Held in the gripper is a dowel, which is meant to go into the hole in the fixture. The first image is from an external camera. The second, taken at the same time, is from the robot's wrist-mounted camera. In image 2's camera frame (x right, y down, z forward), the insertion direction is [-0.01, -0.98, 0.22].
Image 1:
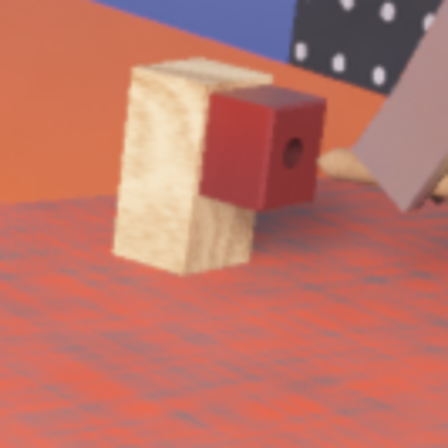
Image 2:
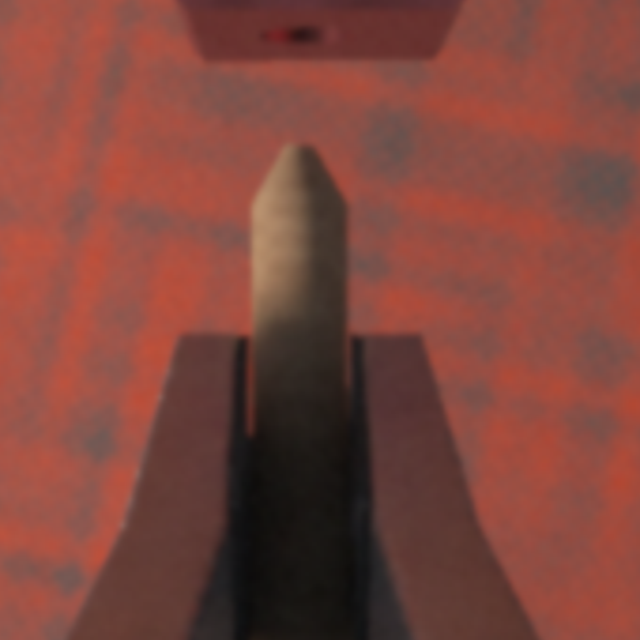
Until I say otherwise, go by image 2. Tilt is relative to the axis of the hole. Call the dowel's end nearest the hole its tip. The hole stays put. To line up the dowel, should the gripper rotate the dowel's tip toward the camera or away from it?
Rotate the tip 5° toward the camera.

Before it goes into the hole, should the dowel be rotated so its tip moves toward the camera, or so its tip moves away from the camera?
It should be rotated so its tip moves toward the camera.

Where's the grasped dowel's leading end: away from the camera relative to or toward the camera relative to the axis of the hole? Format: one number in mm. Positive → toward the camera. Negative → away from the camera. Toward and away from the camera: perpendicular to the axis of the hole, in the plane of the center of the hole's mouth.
0.0
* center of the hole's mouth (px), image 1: [293, 153]
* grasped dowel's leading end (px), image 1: [321, 161]
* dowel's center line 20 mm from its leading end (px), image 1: [395, 172]
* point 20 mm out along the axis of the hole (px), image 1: [365, 171]
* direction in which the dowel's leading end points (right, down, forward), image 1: [-0.65, -0.24, 0.72]
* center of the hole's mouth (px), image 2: [307, 35]
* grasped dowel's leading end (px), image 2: [299, 147]
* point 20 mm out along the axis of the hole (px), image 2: [308, 309]
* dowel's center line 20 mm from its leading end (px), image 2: [300, 428]
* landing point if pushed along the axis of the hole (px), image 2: [299, 35]
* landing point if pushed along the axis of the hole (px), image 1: [291, 153]
